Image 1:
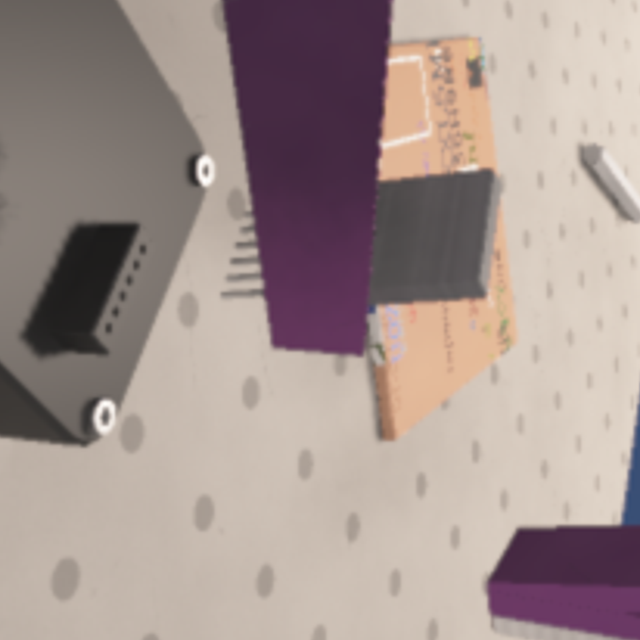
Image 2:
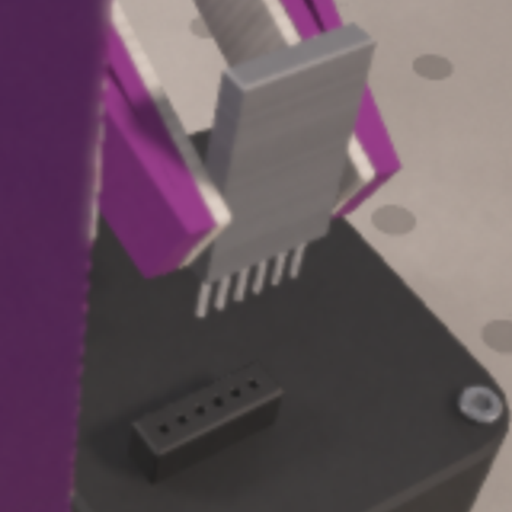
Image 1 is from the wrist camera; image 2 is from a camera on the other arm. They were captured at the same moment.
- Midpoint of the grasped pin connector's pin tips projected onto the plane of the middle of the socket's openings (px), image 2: (227, 375)
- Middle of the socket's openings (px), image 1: (126, 288)
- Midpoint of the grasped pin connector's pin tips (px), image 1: (234, 254)
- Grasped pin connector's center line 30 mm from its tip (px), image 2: (294, 84)
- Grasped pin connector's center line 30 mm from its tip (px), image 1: (459, 234)
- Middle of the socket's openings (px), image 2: (209, 405)

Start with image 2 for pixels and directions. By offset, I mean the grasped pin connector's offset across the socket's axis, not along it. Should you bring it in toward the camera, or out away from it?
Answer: In toward the camera

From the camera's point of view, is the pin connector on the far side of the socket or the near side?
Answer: The far side
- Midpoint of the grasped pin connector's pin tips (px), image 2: (247, 293)

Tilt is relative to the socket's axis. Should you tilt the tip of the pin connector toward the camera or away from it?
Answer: away

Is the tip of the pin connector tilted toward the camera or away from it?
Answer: toward
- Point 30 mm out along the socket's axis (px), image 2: (246, 242)

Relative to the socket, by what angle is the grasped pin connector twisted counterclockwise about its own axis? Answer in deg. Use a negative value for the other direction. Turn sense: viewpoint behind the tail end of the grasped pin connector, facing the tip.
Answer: 0
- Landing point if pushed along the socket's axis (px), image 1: (130, 251)
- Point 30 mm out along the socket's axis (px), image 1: (333, 297)

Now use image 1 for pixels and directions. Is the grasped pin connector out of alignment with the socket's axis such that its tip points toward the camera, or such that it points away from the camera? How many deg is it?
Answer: Away, 1°

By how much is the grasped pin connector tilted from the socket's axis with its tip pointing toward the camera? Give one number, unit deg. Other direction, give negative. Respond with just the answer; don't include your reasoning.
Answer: -1

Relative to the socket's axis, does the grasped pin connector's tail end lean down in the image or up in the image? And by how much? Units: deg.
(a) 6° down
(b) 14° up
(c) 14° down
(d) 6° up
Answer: d

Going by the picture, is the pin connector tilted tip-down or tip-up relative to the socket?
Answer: tip-down
